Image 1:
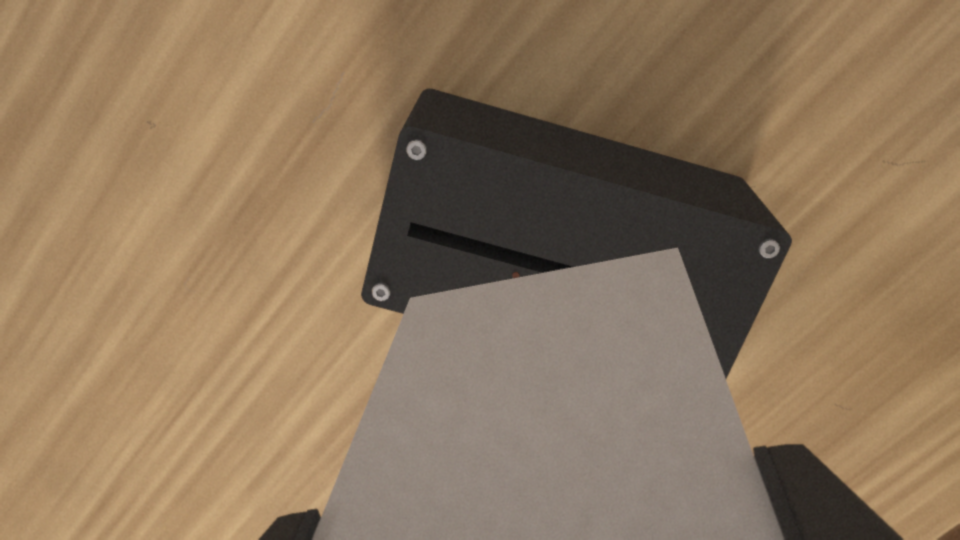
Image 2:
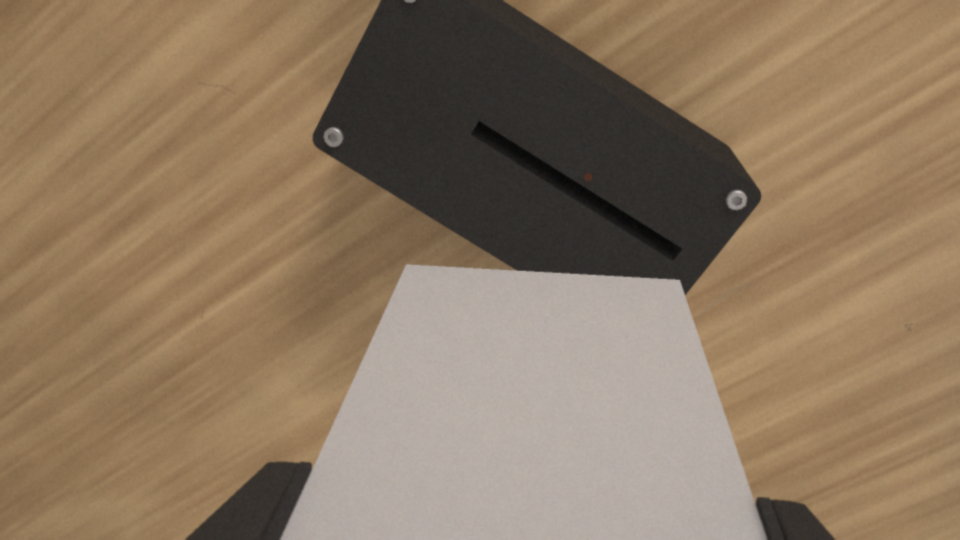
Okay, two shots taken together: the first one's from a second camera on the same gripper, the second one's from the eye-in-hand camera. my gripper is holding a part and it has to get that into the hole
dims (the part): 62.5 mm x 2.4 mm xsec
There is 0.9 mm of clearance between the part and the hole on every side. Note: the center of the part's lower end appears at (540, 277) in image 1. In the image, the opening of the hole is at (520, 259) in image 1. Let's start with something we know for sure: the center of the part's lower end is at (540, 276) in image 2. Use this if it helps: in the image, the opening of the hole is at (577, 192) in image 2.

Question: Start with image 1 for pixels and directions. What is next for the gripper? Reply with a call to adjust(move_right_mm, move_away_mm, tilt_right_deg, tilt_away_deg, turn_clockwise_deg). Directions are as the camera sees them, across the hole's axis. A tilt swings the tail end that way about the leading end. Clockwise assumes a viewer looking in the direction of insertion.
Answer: adjust(-4.9, 11.3, 3, 1, 29)

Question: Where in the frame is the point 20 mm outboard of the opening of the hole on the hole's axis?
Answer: (520, 291)

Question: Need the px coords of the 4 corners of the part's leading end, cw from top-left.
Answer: (411, 297), (676, 247), (678, 257), (414, 306)

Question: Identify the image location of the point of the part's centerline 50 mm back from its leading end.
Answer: (534, 395)

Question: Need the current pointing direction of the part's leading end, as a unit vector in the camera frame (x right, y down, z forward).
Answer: [0.09, -0.40, 0.91]

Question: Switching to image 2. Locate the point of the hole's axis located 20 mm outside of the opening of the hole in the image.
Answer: (576, 214)

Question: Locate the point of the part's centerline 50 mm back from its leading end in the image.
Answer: (534, 393)

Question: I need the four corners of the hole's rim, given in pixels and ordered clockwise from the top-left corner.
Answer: (478, 120), (682, 248), (673, 261), (470, 134)

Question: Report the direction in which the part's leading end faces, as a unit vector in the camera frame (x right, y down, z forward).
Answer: [0.09, -0.40, 0.91]

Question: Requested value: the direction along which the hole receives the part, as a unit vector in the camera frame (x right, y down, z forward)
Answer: [0.13, -0.37, 0.92]

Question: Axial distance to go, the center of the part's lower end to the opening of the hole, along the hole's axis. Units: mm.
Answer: 36.5 mm

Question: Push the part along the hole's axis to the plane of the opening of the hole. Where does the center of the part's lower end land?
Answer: (549, 226)

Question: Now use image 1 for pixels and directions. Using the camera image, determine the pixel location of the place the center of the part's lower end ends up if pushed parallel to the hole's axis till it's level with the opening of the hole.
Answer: (537, 221)

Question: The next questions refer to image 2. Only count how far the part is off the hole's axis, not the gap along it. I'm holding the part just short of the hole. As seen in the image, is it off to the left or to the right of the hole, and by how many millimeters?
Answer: To the left, 6.4 mm

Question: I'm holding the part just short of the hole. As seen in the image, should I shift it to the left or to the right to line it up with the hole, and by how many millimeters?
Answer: To the right, 6.4 mm
